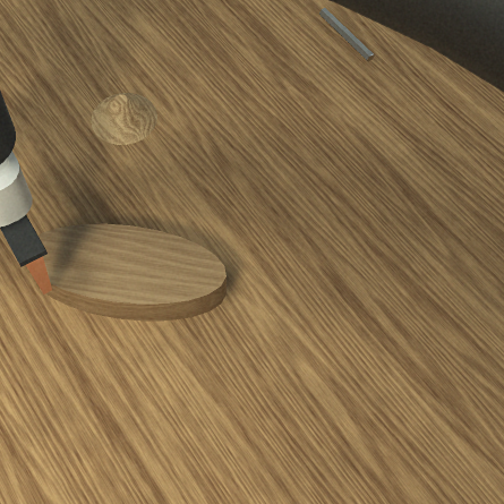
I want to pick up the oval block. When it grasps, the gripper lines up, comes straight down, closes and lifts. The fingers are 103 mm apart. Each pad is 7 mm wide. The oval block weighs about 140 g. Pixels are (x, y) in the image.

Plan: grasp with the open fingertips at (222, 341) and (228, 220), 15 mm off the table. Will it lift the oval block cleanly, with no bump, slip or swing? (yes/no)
no
